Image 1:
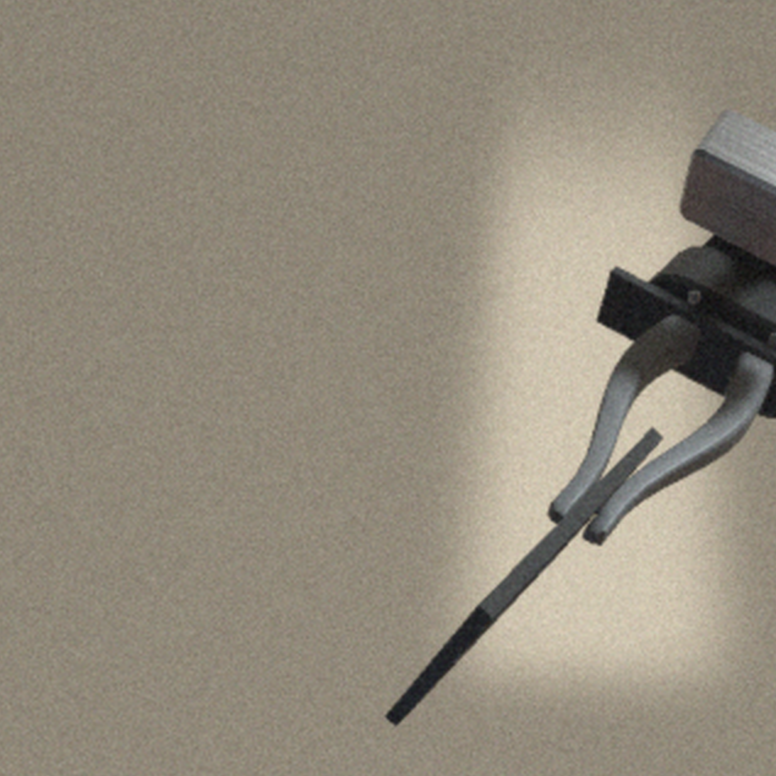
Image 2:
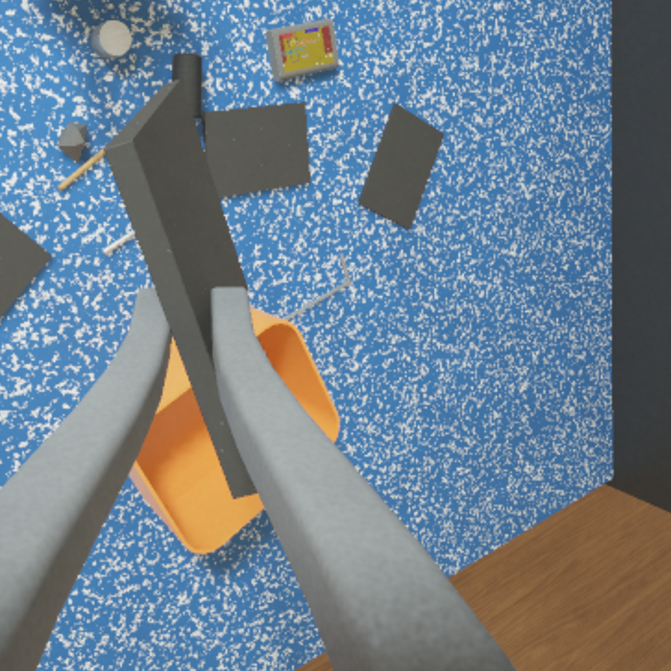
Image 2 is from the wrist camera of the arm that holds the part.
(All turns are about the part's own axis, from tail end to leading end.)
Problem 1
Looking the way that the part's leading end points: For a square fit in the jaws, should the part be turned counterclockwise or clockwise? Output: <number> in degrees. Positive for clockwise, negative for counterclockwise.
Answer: 18

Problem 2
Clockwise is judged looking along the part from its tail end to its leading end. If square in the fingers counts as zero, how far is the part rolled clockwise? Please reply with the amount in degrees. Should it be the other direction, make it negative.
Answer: -18
